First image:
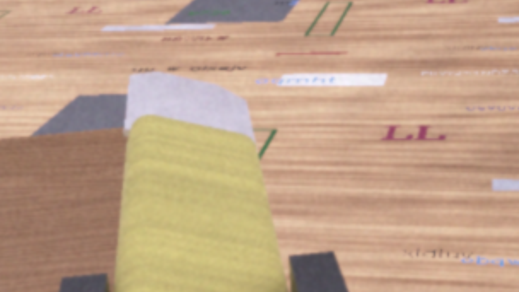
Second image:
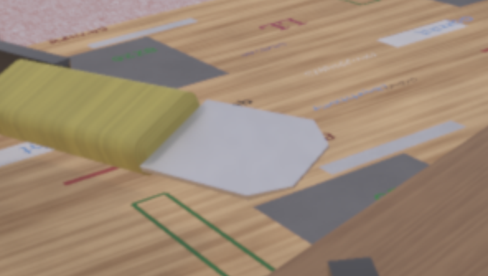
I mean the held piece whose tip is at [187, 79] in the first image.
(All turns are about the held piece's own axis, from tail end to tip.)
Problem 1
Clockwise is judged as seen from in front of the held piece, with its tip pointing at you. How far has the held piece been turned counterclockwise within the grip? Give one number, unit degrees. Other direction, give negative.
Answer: 18

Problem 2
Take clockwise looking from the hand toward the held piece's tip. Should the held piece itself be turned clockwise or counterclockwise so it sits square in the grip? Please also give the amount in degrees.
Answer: Counterclockwise, 18°

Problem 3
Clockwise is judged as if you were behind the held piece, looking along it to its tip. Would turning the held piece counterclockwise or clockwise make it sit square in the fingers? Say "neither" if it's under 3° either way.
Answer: Counterclockwise

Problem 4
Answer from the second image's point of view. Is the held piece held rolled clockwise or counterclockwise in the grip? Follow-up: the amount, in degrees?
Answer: Counterclockwise, 18°
